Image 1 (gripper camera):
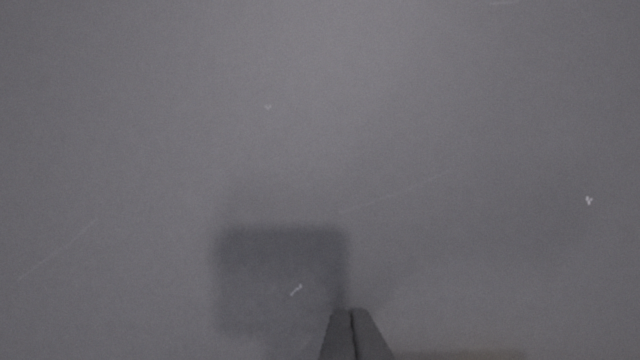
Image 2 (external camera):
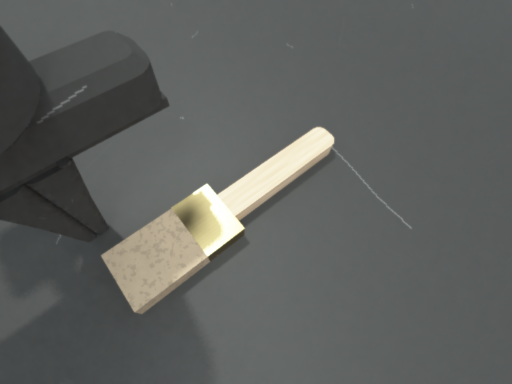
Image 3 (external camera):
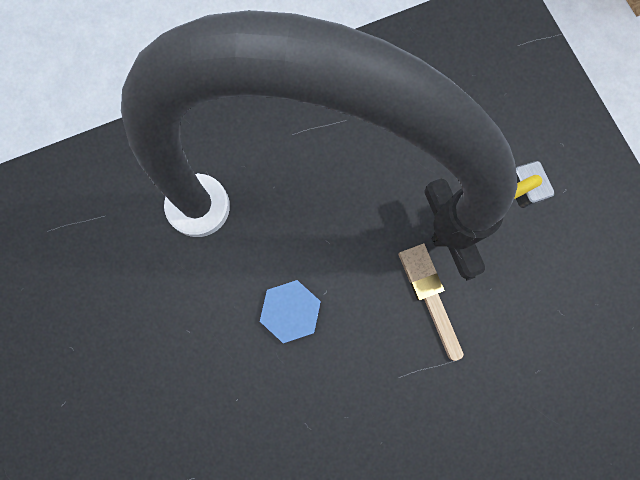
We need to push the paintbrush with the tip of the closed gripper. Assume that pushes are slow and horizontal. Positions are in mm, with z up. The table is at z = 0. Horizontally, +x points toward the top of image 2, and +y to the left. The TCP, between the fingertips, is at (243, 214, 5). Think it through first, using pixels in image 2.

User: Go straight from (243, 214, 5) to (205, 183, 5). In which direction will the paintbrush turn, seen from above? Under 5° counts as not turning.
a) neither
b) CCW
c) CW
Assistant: Center of mass: (223, 211)
Path: (94, 229) to (135, 296)
Looking along the push, its line passes 66 mm right of the center of mass.
Pushing on the right turns it counterclockwise.
Answer: b
